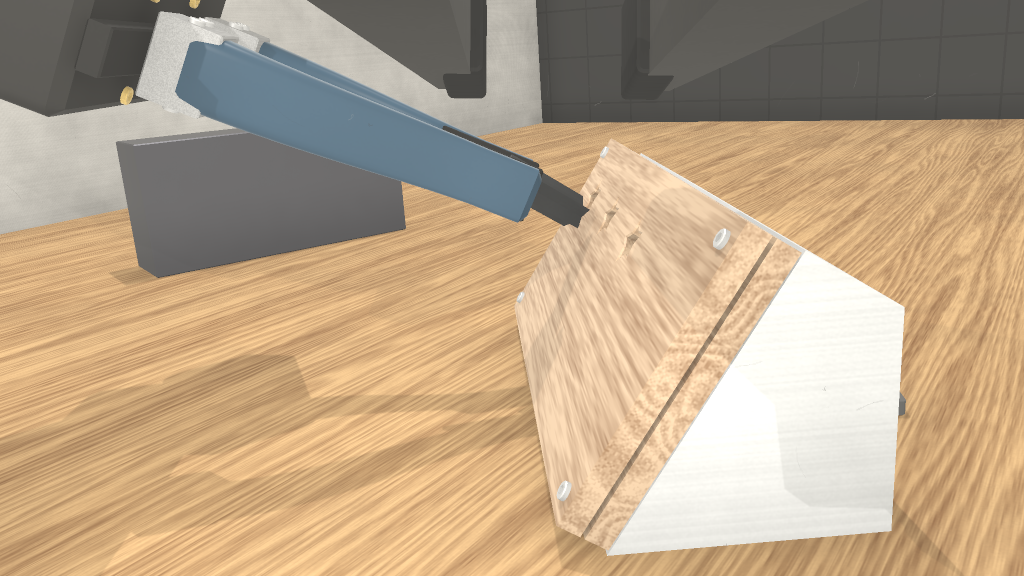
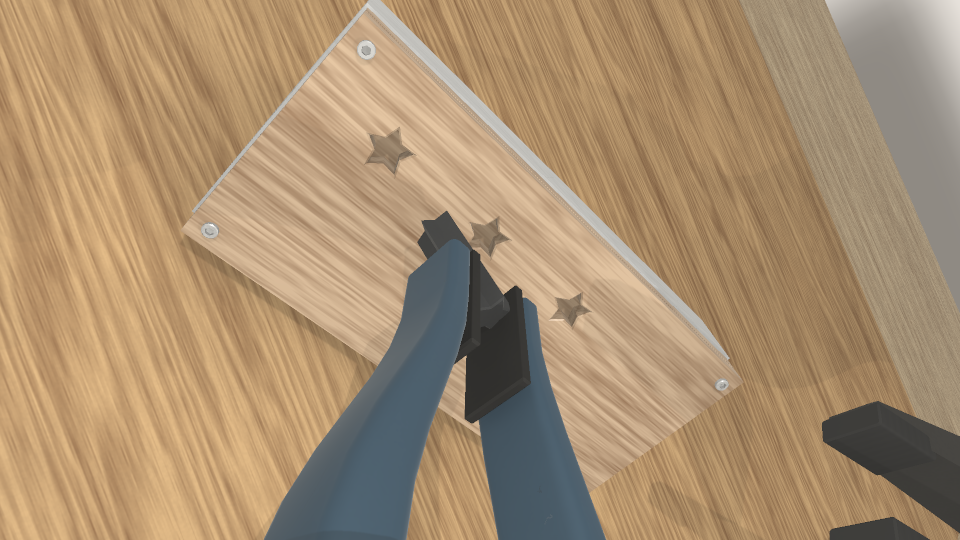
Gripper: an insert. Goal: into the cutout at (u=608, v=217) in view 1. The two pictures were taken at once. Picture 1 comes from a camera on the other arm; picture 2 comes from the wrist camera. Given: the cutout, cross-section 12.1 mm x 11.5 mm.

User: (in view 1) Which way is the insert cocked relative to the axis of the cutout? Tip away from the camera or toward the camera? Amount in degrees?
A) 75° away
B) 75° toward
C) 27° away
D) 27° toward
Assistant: C

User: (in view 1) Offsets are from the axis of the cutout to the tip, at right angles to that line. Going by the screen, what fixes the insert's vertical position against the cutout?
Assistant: Bring it higher

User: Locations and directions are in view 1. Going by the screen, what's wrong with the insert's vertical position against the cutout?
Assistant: It's low

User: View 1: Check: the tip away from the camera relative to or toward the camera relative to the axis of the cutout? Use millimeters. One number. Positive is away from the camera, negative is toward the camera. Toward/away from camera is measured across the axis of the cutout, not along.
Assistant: 14.9

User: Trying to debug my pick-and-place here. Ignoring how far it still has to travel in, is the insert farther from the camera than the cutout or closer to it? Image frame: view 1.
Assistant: Farther
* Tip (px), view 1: [577, 213]
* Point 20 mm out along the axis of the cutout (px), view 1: [552, 186]
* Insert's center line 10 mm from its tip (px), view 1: [555, 201]
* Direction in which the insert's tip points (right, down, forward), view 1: [0.72, 0.33, 0.60]
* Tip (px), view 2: [435, 228]
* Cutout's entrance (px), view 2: [486, 238]
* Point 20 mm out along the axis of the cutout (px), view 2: [494, 273]
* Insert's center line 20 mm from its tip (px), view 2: [468, 279]
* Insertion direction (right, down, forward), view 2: [-0.09, -0.48, 0.87]
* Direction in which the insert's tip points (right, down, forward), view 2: [-0.43, -0.66, 0.61]
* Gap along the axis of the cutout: 6.2 mm
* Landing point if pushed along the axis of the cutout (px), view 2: [435, 218]
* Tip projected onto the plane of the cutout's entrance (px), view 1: [593, 222]
